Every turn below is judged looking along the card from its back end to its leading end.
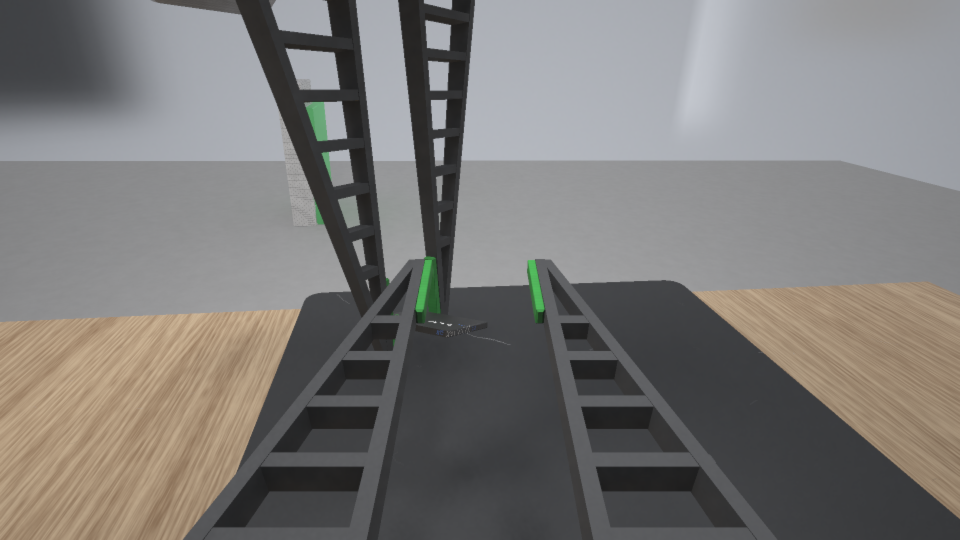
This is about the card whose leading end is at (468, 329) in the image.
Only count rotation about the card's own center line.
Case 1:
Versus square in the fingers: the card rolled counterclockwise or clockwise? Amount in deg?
counterclockwise, 15 degrees
